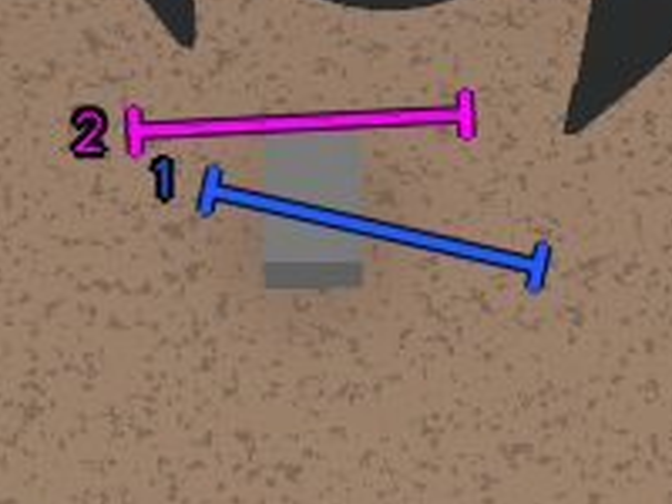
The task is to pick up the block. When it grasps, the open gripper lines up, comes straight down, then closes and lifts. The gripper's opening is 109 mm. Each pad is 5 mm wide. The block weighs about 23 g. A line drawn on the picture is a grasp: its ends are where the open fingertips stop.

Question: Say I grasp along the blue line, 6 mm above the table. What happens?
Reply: It's held firmly, and lifts cleanly.
